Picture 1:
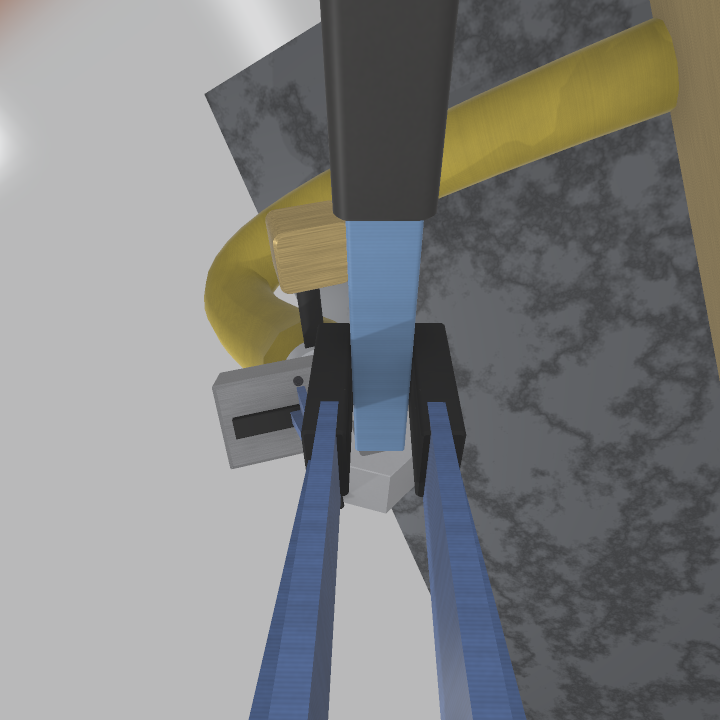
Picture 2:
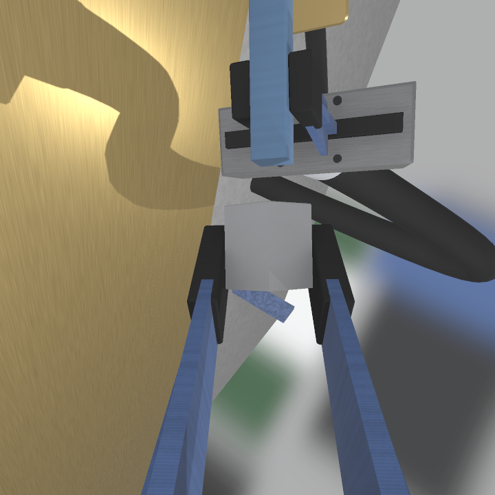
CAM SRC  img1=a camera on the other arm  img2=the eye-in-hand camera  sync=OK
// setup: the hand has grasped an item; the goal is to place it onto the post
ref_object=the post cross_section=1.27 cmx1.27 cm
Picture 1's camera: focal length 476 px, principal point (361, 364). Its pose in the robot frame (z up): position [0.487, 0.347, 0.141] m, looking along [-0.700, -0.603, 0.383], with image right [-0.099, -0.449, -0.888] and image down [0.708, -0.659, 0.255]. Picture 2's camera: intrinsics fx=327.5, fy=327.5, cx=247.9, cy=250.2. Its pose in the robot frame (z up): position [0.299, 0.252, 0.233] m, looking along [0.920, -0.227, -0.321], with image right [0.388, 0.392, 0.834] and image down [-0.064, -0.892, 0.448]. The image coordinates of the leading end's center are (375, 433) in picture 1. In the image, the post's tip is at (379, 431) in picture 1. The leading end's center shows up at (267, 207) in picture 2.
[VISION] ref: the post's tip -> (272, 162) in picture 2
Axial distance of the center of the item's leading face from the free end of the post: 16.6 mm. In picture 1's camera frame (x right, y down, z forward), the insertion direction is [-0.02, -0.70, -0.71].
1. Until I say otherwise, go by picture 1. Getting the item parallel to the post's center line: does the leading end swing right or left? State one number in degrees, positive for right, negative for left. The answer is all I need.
-2
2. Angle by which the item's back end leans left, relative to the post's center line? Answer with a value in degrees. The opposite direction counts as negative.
2
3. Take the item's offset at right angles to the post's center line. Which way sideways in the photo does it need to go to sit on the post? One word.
right
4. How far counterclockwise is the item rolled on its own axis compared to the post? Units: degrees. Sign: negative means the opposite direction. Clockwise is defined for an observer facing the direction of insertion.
-16
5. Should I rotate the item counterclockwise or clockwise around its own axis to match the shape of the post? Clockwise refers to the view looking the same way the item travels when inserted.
Counterclockwise
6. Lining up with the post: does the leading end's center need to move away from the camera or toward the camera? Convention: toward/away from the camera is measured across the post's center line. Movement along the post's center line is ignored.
Toward
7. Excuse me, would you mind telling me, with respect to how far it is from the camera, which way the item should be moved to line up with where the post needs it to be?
Nearer the camera
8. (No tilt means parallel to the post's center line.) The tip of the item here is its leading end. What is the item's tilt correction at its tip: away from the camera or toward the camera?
The tip needs 4° away from the camera.
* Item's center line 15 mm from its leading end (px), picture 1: (374, 458)
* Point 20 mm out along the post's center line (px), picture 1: (378, 472)
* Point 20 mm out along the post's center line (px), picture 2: (273, 219)
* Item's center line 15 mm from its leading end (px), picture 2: (267, 254)
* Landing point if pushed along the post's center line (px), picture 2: (266, 155)
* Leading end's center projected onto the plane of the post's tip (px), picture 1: (376, 398)
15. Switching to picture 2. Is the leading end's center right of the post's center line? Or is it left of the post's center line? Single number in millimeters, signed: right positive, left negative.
-2.0
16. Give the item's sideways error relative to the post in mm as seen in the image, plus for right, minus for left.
-2.0 mm
